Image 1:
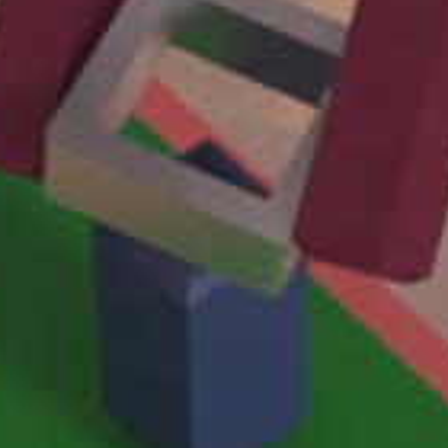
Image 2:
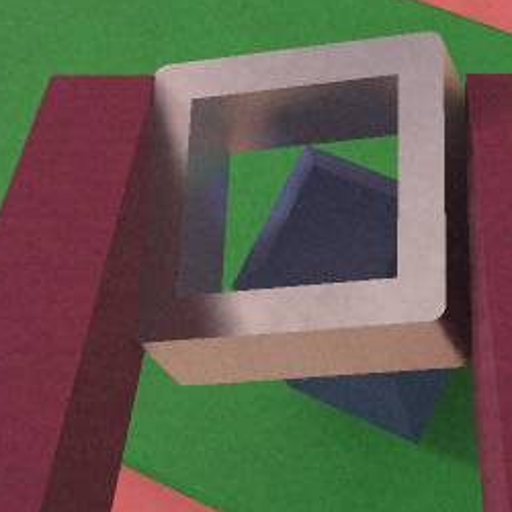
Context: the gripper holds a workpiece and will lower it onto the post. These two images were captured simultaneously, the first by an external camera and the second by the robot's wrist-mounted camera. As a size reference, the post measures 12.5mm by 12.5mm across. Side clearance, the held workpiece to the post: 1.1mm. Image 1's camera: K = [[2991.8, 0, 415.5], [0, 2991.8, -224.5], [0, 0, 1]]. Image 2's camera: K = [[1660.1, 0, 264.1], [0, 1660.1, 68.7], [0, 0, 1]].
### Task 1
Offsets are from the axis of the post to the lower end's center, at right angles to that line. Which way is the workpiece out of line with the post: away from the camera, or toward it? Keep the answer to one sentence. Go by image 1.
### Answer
It is out of line away from the camera.
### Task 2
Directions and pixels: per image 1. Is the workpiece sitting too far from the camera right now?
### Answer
Yes
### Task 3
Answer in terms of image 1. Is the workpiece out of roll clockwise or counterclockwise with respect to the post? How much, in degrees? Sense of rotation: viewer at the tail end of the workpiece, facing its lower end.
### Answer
counterclockwise, 25°
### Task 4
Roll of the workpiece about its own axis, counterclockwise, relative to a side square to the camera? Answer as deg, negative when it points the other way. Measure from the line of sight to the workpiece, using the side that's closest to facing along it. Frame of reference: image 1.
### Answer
-18
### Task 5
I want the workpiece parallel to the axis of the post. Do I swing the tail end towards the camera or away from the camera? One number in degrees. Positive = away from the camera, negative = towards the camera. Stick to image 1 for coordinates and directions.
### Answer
8
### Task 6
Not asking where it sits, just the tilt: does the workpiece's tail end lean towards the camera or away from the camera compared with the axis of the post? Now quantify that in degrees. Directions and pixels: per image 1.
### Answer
towards, 8°
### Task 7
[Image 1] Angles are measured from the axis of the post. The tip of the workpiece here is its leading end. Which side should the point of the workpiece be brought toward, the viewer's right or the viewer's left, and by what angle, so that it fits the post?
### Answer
The viewer's right, 6°
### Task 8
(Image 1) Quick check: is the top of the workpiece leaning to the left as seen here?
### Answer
No.
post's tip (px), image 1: (198, 204)
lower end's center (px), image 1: (212, 148)
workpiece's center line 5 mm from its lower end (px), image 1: (218, 114)
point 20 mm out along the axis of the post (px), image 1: (193, 38)
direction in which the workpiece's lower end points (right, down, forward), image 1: [-0.14, 0.63, 0.76]
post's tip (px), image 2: (340, 235)
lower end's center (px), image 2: (324, 235)
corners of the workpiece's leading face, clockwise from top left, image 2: (194, 121), (468, 89), (473, 367), (173, 388)
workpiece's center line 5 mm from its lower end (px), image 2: (303, 205)
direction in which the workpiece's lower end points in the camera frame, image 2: [0.31, 0.50, 0.81]
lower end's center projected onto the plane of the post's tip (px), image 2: (333, 260)
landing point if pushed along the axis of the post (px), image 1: (213, 188)
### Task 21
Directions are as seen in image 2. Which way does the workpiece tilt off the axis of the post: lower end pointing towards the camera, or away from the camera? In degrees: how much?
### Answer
towards, 7°
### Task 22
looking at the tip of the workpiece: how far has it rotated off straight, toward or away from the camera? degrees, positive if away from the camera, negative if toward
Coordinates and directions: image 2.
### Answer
-7°
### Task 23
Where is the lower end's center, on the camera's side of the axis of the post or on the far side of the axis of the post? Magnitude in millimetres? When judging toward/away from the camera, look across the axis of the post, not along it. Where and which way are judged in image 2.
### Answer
camera's side, 2 mm
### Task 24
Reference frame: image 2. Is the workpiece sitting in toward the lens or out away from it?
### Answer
in
